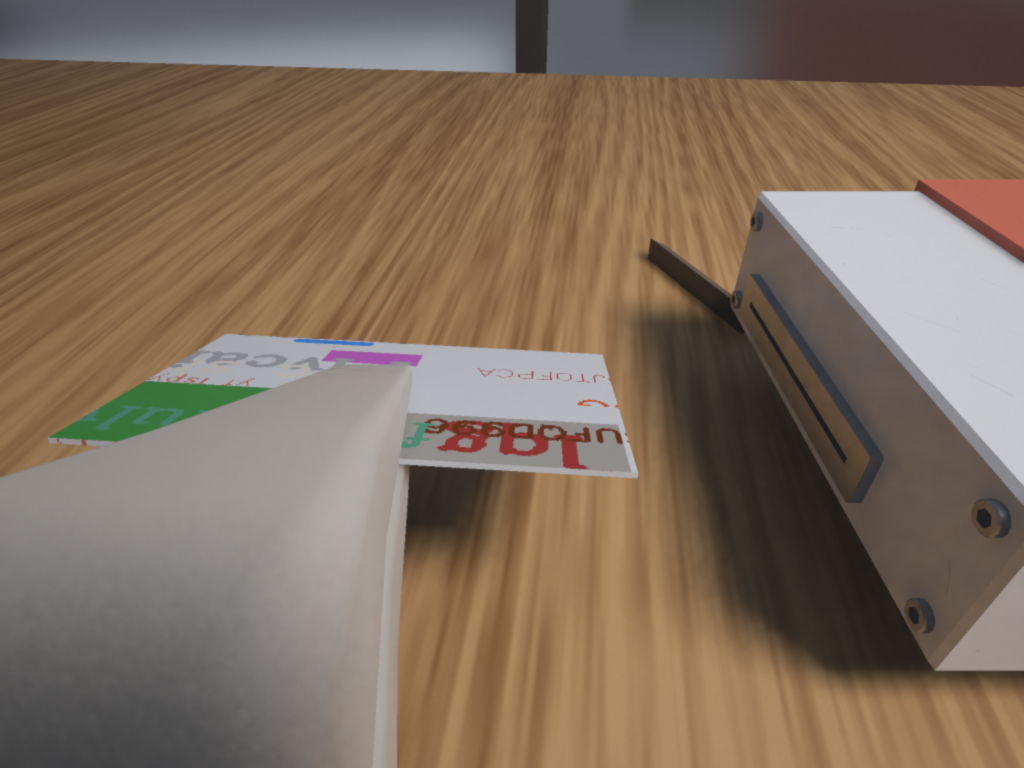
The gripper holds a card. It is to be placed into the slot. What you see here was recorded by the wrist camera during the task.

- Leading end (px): (616, 402)
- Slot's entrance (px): (789, 369)
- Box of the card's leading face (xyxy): [602, 356, 637, 473]
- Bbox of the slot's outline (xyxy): [750, 302, 845, 461]
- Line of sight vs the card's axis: 82°
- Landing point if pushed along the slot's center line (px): (831, 402)

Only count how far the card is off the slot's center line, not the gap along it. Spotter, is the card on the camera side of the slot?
Yes

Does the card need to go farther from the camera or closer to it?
Farther from the camera, by 16.9 mm.

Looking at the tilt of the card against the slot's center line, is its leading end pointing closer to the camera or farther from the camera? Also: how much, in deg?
Closer, 1°

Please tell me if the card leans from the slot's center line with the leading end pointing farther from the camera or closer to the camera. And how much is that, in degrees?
Closer, 1°

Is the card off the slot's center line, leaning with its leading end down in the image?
Yes

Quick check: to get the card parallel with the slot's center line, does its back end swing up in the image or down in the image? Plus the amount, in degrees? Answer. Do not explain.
Down, 3°

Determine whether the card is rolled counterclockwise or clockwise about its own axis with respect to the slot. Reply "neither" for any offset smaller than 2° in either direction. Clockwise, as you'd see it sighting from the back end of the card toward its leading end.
Counterclockwise

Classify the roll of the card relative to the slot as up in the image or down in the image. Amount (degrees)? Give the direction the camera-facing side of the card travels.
Up, 17°

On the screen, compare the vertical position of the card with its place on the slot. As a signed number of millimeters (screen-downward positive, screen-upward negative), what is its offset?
+6.6 mm

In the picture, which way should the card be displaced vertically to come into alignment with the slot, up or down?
Up
